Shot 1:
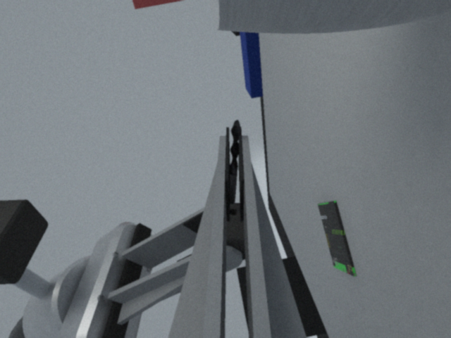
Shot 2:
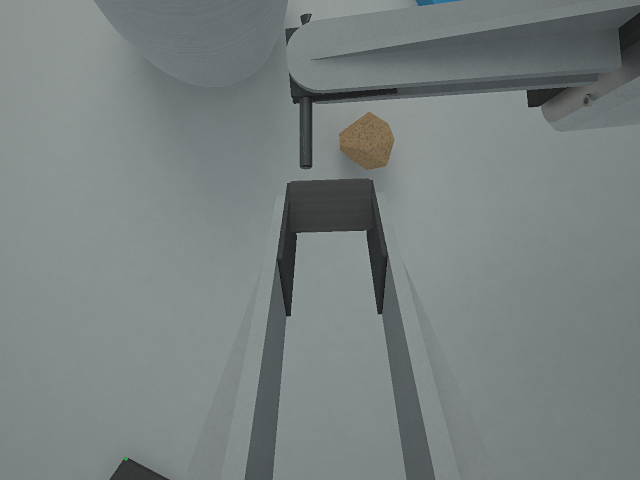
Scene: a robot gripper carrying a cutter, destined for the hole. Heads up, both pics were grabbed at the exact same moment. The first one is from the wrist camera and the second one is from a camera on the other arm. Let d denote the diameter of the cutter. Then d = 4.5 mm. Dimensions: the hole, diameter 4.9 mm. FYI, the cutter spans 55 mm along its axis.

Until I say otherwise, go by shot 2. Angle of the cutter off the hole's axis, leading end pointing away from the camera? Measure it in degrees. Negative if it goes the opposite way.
-3

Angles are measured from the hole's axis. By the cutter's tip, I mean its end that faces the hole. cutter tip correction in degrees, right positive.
2

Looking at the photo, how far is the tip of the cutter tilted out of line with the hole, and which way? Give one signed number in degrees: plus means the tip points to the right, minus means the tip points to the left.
-2°

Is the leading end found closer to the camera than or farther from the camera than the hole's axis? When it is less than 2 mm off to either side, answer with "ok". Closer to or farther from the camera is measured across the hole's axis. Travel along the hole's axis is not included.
ok
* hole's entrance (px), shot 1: (233, 211)
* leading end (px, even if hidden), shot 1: (231, 201)
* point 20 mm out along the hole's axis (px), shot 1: (232, 188)
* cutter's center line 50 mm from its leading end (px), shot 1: (235, 131)
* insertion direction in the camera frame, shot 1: [0.03, 0.73, 0.68]
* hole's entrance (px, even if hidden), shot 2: (314, 185)
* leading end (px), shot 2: (306, 168)
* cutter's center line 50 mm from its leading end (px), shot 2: (305, 29)
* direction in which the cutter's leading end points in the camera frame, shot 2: [0.00, 1.00, -0.07]
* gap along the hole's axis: 6.1 mm
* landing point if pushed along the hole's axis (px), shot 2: (306, 185)
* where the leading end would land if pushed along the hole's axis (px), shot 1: (231, 208)

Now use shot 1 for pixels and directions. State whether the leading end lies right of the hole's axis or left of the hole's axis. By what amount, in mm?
left, 0.9 mm
